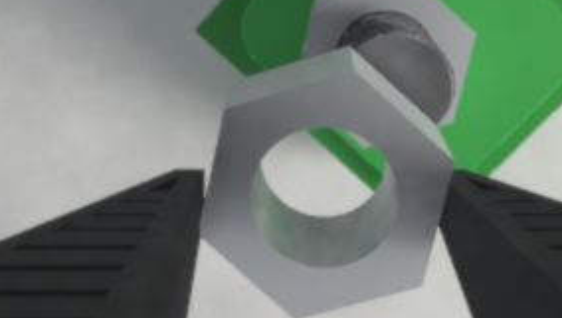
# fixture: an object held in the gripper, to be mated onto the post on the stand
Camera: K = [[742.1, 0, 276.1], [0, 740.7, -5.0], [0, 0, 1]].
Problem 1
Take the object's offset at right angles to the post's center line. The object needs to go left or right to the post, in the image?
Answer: Right
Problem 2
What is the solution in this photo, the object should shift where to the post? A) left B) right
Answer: B
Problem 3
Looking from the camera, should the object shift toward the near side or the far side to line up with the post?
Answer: Near side
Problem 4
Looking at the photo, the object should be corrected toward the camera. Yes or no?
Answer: Yes
